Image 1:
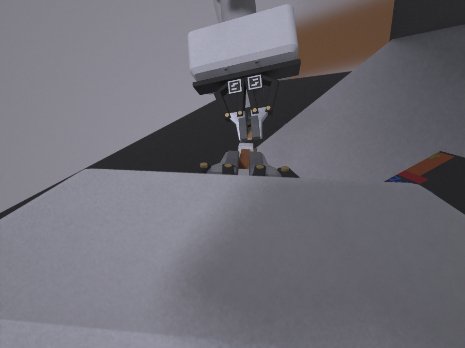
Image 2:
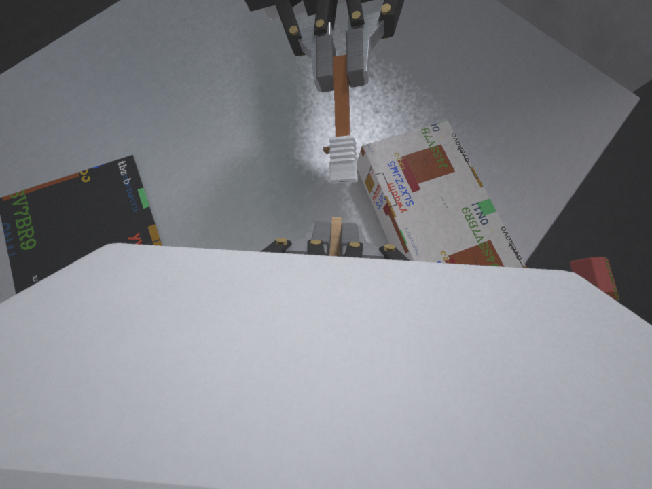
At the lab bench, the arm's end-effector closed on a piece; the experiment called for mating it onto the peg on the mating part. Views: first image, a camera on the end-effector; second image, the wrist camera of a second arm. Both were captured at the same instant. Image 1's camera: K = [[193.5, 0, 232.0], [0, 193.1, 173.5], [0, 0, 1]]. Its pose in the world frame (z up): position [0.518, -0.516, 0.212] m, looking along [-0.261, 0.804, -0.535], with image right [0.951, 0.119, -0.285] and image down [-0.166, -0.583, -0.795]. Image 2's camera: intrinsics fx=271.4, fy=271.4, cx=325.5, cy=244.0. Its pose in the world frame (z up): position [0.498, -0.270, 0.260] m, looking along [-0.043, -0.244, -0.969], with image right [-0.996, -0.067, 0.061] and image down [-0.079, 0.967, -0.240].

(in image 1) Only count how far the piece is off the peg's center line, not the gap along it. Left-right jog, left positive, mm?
-3 mm
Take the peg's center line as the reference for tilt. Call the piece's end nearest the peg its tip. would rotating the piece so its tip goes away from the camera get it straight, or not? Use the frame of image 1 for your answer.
no
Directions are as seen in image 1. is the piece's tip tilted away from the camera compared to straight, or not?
yes
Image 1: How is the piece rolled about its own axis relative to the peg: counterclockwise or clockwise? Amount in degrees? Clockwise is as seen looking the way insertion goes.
Clockwise, 12 degrees
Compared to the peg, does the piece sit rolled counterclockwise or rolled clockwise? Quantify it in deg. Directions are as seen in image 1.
Clockwise, 12 degrees
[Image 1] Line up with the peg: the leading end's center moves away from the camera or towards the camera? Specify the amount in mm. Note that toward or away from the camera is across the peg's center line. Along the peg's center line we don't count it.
0 mm
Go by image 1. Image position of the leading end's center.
(246, 148)
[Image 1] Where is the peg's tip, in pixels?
(249, 138)
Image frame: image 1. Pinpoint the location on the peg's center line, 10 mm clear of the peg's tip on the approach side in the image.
(249, 143)
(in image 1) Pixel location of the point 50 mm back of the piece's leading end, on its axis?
(244, 159)
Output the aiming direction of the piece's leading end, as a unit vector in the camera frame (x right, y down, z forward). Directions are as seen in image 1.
[0.09, -0.30, 0.95]
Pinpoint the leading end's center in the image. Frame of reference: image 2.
(344, 181)
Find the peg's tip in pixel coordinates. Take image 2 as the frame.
(336, 217)
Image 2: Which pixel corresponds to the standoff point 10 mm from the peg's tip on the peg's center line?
(337, 200)
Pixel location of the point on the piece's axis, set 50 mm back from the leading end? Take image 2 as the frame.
(341, 88)
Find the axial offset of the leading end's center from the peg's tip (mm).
21 mm
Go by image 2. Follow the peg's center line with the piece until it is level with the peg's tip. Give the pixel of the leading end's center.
(342, 217)
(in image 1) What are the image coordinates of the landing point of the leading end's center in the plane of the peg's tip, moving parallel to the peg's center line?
(247, 138)
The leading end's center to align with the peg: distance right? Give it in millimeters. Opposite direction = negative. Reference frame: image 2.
-3
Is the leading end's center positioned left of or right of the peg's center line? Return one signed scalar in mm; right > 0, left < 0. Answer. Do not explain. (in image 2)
+3
